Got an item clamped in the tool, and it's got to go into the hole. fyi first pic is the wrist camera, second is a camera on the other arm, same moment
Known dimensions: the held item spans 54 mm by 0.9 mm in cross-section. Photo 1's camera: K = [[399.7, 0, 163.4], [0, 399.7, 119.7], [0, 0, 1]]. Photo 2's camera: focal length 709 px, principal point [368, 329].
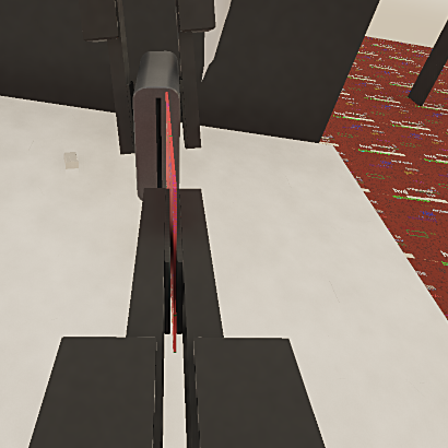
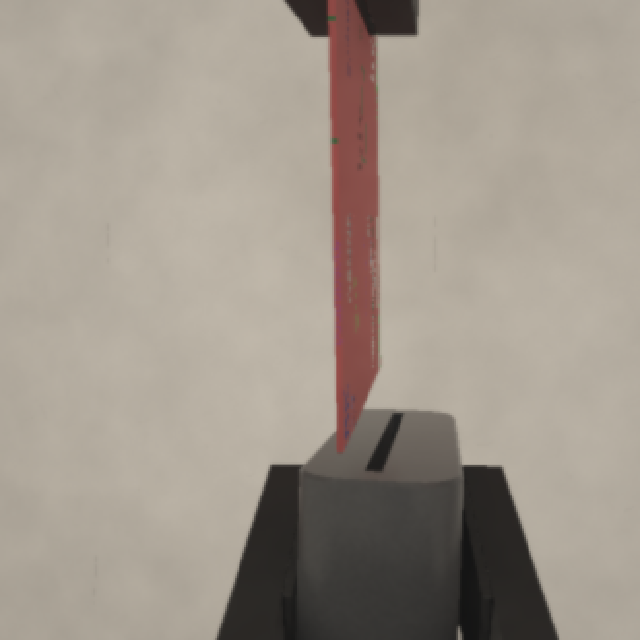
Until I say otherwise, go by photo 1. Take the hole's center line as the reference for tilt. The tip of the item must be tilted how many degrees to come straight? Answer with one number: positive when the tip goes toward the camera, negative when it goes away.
+7°
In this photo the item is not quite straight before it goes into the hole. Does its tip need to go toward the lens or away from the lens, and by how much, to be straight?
Toward the lens, 7°
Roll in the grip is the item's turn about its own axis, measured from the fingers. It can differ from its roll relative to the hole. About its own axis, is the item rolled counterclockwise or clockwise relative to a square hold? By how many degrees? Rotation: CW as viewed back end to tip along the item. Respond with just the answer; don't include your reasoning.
0 degrees
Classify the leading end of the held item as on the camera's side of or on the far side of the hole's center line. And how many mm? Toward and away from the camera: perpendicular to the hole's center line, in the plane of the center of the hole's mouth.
5.3 mm to the camera's side
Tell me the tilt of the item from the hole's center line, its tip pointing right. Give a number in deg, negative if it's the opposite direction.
-1
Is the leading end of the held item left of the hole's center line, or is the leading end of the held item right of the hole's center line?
right
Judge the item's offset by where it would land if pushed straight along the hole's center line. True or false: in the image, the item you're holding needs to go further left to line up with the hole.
True
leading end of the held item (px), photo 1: [167, 147]
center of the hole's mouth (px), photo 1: [159, 149]
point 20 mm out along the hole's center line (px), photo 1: [158, 173]
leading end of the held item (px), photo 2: [363, 401]
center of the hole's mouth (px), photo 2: [388, 435]
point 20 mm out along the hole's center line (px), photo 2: [392, 319]
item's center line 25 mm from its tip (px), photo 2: [361, 248]
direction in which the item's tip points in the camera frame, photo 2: [0.01, 0.99, 0.15]
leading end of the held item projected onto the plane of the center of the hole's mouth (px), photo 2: [362, 440]
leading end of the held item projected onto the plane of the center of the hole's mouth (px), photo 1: [167, 140]
